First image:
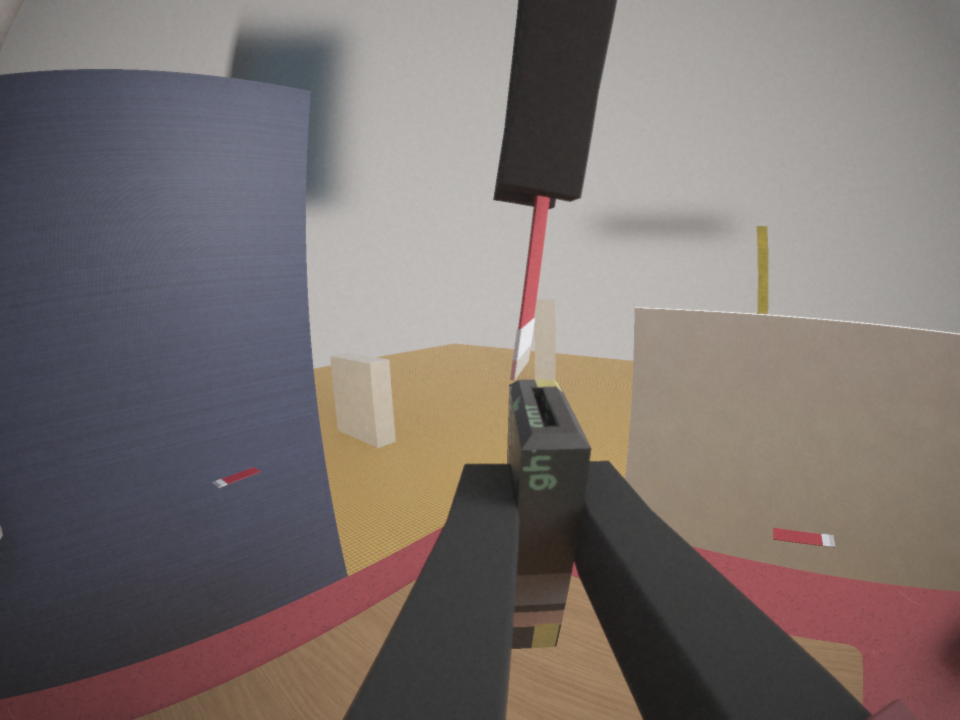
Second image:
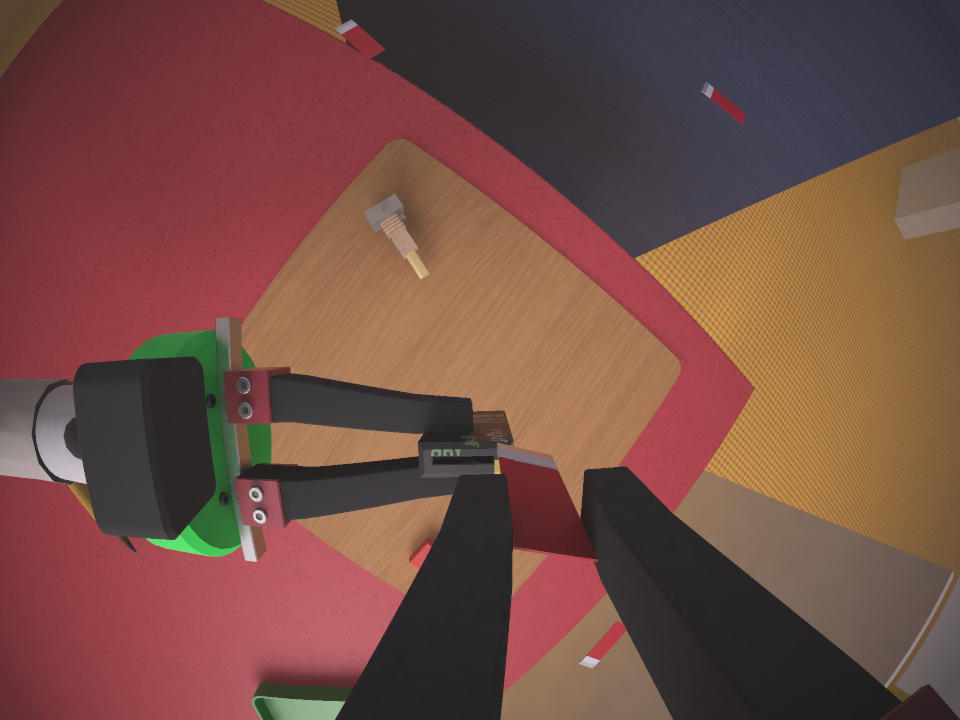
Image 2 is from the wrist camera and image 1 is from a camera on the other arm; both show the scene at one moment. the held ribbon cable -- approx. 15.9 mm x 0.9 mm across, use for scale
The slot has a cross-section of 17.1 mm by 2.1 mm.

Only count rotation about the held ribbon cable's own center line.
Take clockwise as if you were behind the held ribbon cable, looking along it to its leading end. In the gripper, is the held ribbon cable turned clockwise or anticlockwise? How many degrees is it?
Clockwise, 17 deg
